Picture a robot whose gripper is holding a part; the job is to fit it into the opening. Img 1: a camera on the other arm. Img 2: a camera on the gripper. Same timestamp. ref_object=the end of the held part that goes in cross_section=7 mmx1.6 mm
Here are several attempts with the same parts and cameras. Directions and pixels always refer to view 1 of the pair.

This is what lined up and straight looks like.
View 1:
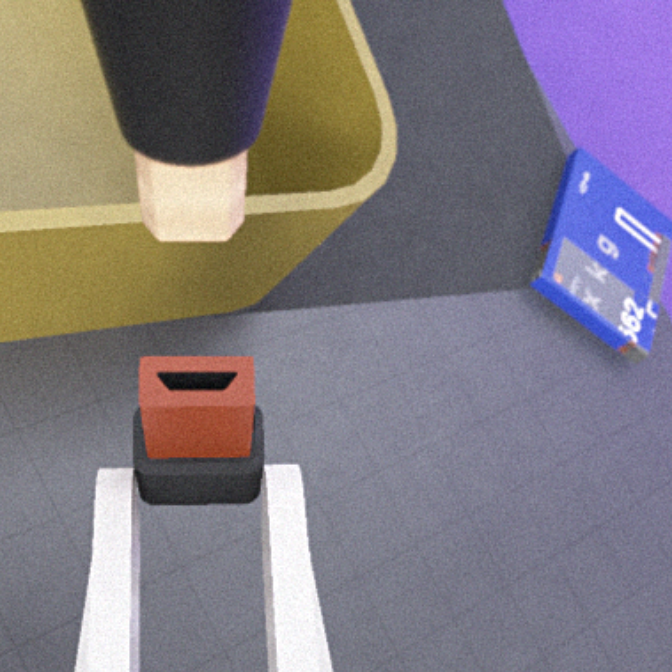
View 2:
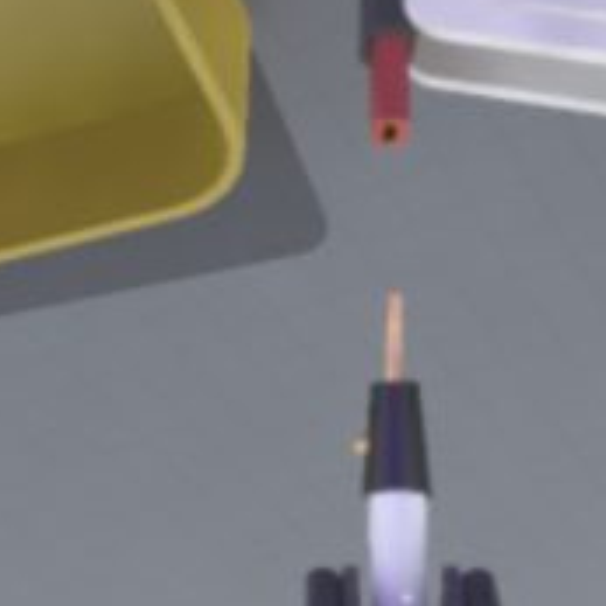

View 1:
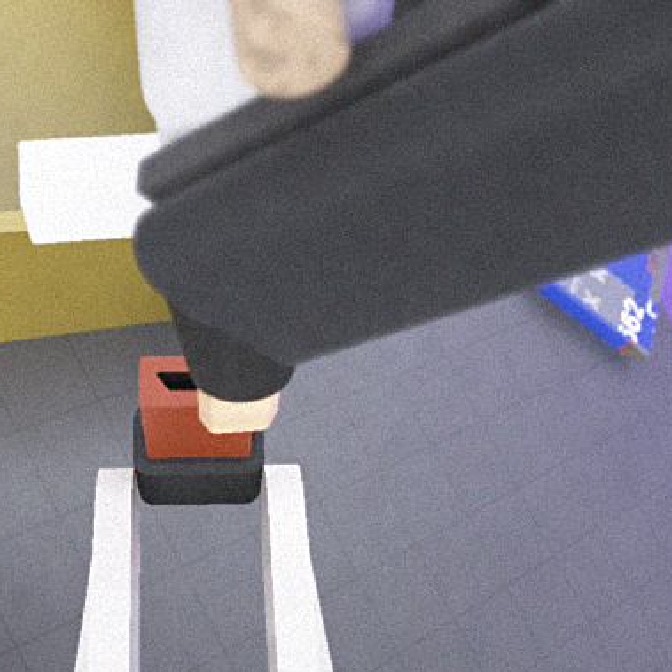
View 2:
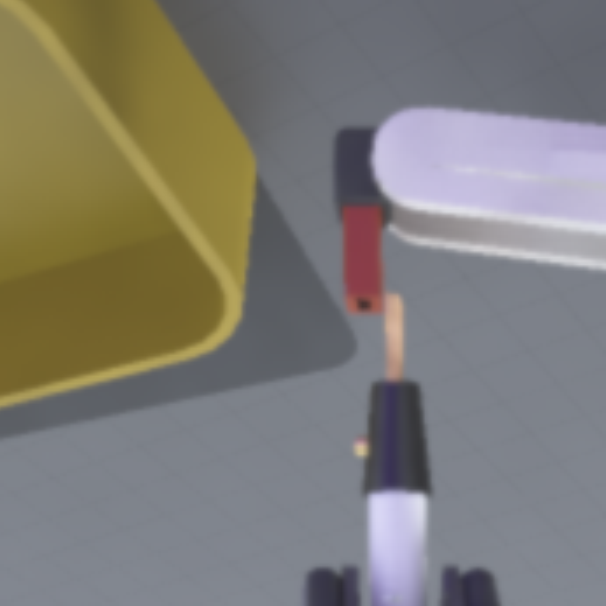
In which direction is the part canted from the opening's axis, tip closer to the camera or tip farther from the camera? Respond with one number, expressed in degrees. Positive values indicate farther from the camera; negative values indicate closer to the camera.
0
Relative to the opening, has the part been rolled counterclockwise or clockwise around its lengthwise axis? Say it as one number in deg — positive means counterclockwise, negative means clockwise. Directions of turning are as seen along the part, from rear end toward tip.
4
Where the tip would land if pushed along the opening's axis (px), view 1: (238, 424)
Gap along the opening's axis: 0.2 mm

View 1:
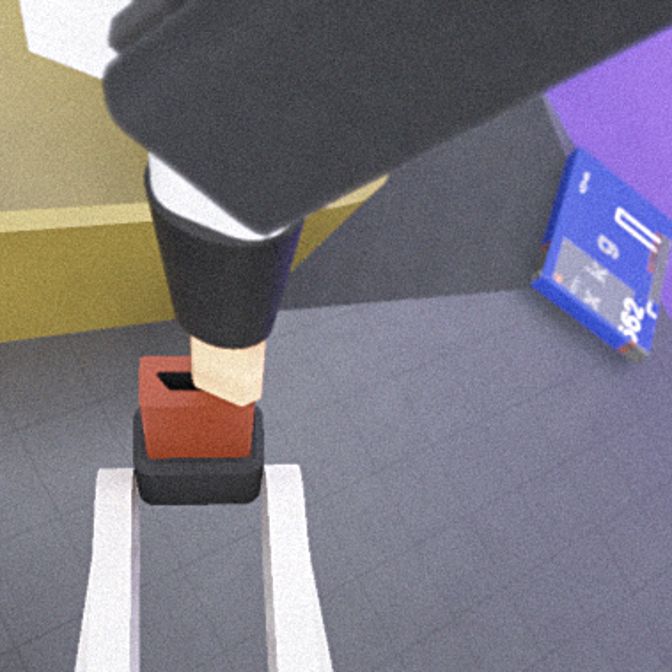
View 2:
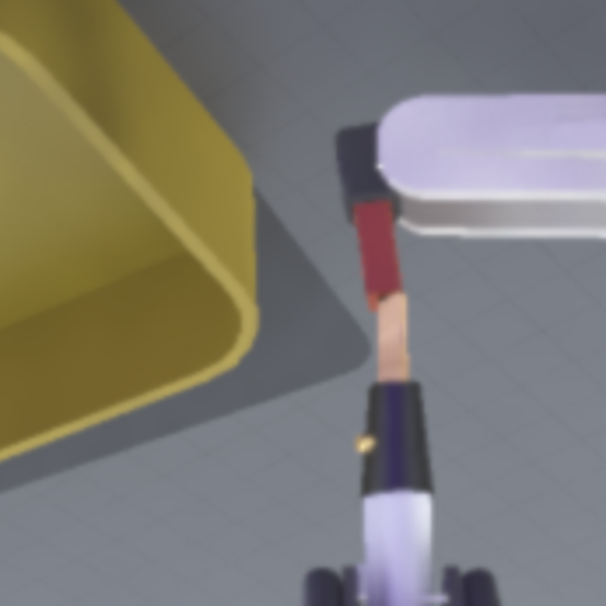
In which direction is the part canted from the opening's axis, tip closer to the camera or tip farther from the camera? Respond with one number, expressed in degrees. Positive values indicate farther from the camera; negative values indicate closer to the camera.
-7
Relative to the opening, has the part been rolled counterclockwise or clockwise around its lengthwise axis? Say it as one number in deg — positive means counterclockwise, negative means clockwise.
-28
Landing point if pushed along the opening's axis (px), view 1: (222, 391)
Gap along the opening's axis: 0.4 mm

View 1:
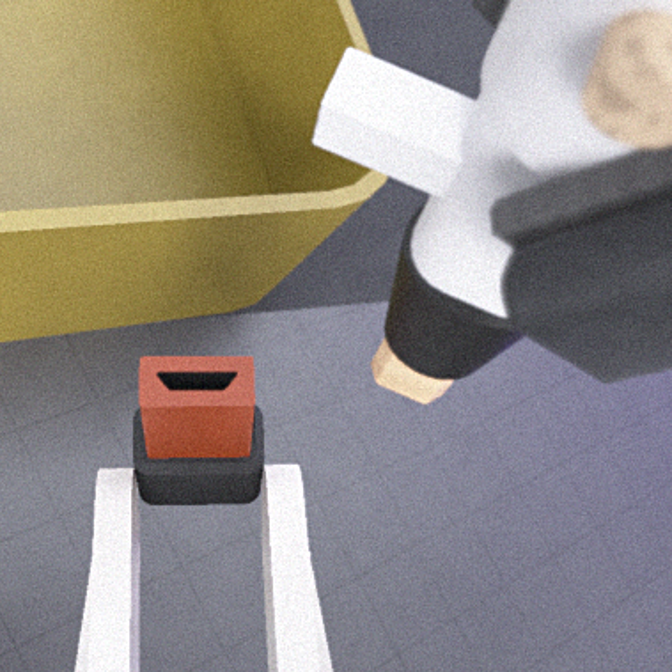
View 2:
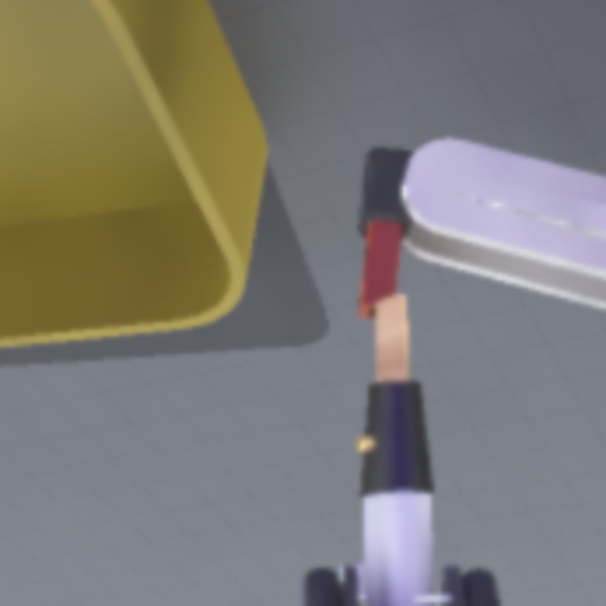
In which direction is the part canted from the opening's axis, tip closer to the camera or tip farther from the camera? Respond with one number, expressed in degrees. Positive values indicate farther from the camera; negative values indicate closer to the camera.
6
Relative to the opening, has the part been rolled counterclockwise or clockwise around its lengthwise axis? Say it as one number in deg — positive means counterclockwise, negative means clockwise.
-24
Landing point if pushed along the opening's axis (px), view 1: (400, 393)
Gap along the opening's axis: 1.6 mm
